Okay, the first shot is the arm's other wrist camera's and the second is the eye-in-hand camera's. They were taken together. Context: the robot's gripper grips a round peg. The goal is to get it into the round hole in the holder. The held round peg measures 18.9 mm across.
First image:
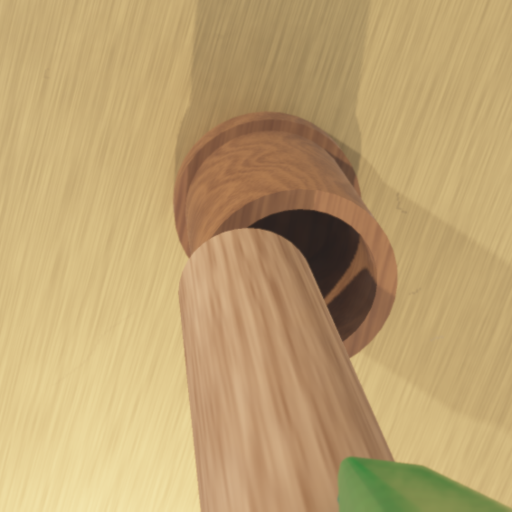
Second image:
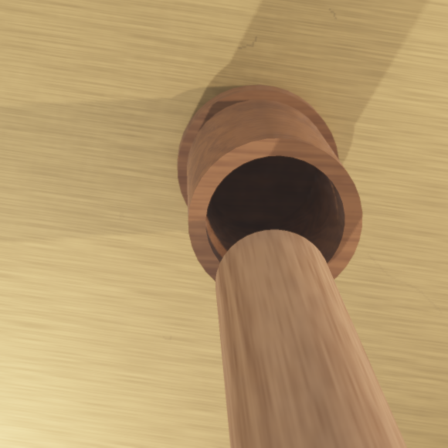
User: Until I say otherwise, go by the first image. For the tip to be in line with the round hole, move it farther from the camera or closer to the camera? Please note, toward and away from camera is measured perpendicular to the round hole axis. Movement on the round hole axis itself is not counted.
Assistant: Farther
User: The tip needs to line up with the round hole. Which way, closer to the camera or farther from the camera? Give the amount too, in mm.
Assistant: 4.4 mm farther
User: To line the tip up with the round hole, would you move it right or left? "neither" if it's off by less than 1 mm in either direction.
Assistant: Right
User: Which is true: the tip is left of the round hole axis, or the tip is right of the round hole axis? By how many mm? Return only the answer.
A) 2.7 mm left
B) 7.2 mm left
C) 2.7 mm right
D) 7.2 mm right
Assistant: B
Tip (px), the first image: x=245, y=291
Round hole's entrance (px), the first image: x=297, y=284
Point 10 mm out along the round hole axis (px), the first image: x=308, y=315
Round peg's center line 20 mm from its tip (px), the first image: x=264, y=362
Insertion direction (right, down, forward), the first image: [-0.01, -0.29, 0.96]
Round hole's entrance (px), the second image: x=275, y=222
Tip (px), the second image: x=272, y=283
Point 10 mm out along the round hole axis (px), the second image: x=282, y=244
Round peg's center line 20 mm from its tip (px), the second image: x=287, y=342
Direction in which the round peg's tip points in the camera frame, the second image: [0.02, -0.25, 0.97]
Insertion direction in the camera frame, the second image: [0.02, -0.25, 0.97]
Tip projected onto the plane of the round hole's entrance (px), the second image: x=268, y=268
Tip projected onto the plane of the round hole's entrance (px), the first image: x=241, y=273
